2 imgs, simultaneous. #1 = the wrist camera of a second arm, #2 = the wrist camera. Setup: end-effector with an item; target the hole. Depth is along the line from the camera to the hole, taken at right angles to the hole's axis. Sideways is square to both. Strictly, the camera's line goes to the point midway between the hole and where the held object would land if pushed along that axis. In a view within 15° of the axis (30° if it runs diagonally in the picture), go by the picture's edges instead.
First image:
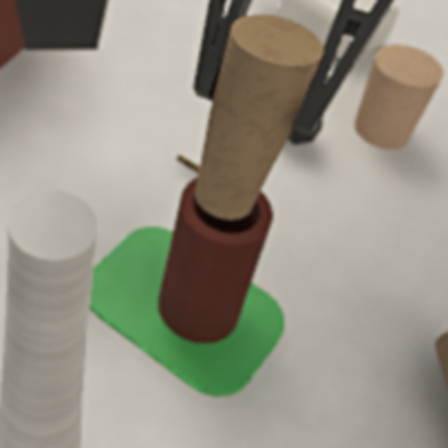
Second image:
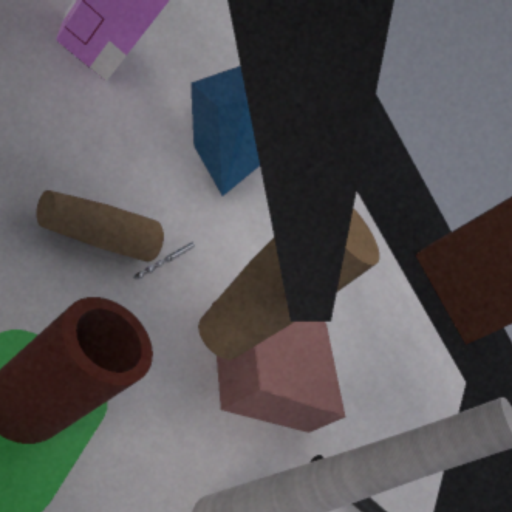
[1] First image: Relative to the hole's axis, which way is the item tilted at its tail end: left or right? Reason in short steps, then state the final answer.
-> Tip at (223, 198)
30 mm back along its center line: (258, 94)
If it were straight, that would be at (250, 100)
The difference has a component of 6.3 px right
At about 5.03 px/mm, that's 6.3 / 5.03 = 1.3 mm
Its tail end leans asin(1.3 / 30) = 2° that way, so its tip points left
So: Right
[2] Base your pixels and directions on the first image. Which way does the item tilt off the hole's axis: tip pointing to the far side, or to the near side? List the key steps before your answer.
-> If it were straight, the item would be seen about 43° from end-on
It's seen about 49° from end-on
Its tail end leans 49 - 43 = 6° to the far side, so its tip points to the near side
So: Near side
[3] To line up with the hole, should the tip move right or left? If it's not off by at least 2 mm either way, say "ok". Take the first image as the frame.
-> ok
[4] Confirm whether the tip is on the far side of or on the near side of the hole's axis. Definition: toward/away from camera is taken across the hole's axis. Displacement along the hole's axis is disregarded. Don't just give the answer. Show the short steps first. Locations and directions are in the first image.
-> The first image: tip at (223, 198), hole at (226, 207)
The second image: tip at (220, 336), hole at (110, 340)
Let g be the gap along the axis, d the offset away from the first image's camera, and s the offset to the right in the first image
s ≈ -1.2 mm
In the first image it looks 1.8 mm out along the axis: 0.68 g + 0.74 d = 1.8
In the second image it looks 20.3 mm out along the axis: 0.67 g - 0.39 d + 0.63 s = 20.3
Solving: g = 21.4 mm, d = -17.2 mm
So: Near side
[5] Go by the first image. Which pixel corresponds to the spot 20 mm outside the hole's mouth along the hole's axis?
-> (241, 153)
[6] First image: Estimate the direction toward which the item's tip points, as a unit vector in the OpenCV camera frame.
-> [-0.12, 0.80, 0.59]
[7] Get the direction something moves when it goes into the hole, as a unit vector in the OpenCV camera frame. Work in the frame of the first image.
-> [-0.05, 0.75, 0.66]
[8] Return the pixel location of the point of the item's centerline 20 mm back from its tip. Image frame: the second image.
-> (272, 292)
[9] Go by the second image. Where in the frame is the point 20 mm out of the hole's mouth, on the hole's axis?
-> (159, 303)
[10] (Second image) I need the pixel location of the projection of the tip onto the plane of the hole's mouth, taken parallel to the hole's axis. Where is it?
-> (168, 369)
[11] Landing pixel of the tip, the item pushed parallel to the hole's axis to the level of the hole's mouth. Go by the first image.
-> (207, 255)
